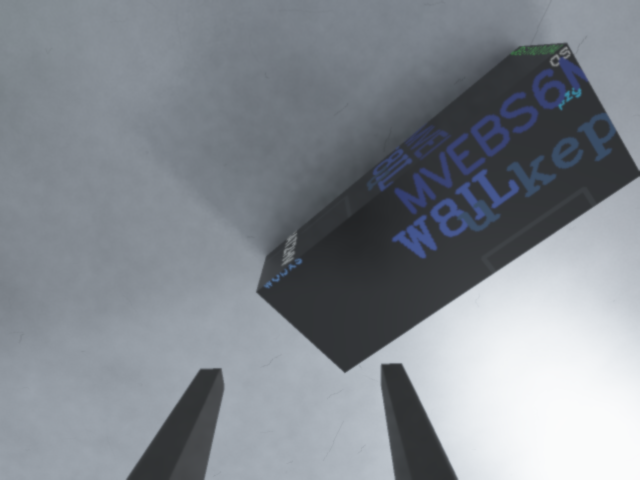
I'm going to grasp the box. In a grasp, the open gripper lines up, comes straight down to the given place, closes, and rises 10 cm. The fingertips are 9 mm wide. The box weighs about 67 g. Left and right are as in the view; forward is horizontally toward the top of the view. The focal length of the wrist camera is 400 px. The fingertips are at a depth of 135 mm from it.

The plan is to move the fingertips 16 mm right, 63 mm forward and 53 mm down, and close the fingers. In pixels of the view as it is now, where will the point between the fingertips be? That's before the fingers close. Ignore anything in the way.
[344, 154]

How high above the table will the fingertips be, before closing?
17 mm

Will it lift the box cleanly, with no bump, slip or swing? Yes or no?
No

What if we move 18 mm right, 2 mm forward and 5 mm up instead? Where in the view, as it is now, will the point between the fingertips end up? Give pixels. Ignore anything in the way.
[356, 380]

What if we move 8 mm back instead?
[302, 393]
